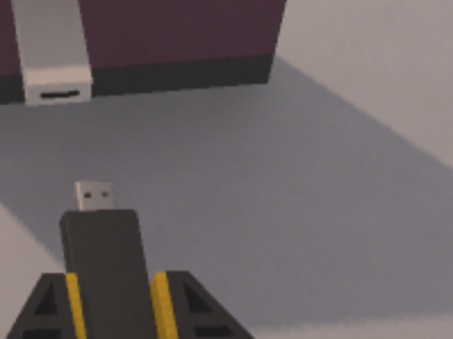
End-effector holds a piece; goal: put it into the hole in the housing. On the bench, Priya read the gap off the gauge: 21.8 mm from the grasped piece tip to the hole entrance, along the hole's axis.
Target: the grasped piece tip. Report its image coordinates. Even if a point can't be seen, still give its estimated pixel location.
(92, 182)
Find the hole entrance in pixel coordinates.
(59, 94)
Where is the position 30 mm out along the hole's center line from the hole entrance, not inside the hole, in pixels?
(79, 220)
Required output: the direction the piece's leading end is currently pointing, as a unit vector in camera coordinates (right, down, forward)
[-0.08, -0.81, 0.58]
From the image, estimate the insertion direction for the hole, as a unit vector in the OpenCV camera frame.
[-0.07, -0.74, 0.66]
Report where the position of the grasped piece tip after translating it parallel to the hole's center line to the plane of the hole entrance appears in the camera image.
(77, 92)
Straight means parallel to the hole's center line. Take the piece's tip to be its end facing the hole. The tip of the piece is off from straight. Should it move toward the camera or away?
away
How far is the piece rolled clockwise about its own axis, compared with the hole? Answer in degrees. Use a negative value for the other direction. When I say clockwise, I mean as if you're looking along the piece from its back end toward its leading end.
8
